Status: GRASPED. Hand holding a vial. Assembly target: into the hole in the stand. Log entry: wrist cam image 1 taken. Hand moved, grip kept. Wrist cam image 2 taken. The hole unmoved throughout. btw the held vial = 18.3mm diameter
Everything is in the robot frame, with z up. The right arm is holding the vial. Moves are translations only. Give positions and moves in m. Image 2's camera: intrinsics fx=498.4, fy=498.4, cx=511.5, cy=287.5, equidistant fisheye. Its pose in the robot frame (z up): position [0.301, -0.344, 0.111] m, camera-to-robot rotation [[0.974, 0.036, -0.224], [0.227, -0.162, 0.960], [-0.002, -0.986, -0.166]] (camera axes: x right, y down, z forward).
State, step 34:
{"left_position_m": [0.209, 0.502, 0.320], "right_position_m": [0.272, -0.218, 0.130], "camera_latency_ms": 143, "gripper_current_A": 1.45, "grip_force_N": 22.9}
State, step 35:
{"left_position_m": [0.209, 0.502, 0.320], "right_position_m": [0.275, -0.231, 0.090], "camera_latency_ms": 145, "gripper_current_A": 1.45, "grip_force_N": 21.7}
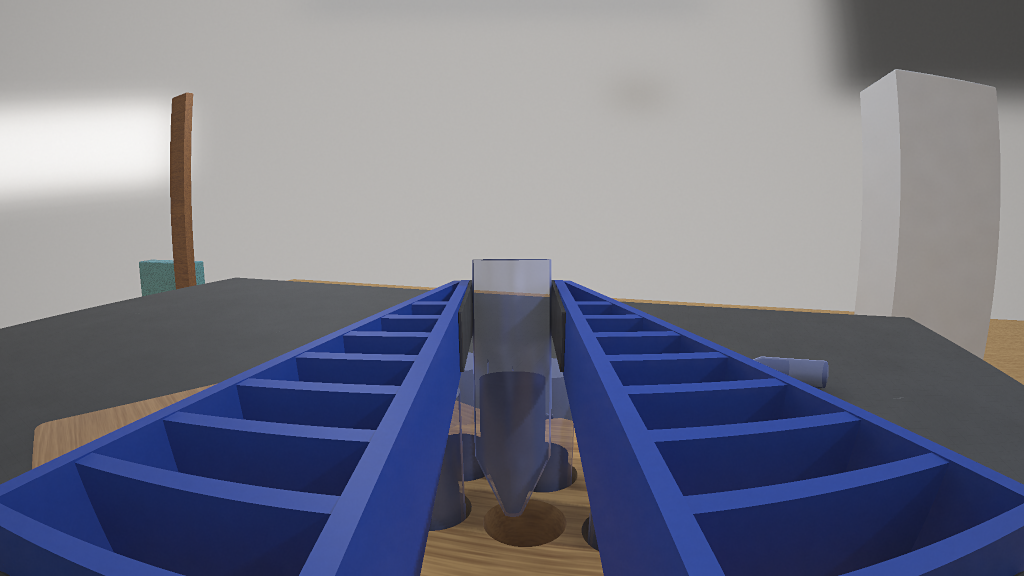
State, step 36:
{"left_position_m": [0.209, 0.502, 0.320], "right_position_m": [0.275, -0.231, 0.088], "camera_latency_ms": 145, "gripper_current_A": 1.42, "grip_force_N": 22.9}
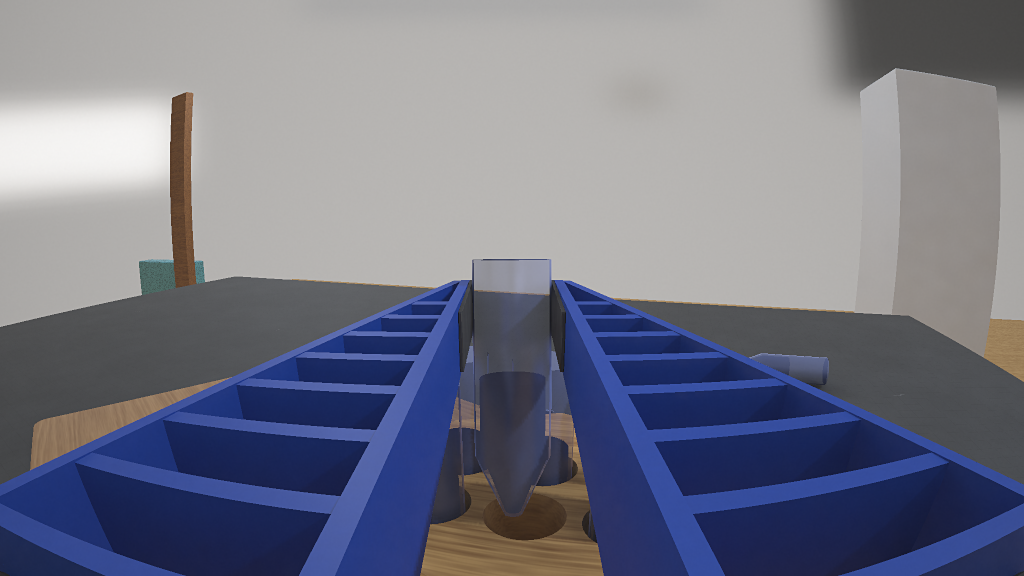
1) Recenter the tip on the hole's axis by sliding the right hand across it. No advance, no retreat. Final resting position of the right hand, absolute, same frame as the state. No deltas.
[0.277, -0.228, 0.088]
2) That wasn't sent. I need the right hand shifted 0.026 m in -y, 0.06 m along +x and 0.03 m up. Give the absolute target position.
[0.335, -0.257, 0.118]
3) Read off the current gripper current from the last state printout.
1.42 A
